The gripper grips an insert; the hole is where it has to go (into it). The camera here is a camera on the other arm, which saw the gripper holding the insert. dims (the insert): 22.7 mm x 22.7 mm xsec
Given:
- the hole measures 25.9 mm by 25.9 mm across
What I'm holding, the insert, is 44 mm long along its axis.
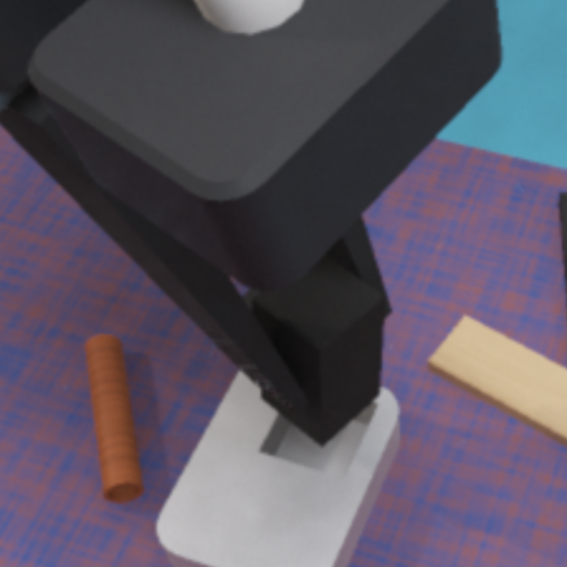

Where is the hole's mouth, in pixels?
(319, 427)

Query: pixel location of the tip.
(321, 399)

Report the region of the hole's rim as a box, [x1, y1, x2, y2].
[258, 378, 378, 479]

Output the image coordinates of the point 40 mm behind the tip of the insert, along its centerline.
(319, 305)

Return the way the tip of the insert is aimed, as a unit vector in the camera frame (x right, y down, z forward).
[-0.08, 0.59, 0.80]

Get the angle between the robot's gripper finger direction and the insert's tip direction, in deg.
19.0°

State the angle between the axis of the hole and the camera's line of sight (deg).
31.6°

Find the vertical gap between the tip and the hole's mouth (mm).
14 mm

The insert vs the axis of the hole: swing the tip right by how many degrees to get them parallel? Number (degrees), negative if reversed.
4.8

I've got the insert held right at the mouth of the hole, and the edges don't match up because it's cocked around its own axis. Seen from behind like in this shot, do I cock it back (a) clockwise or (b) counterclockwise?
b
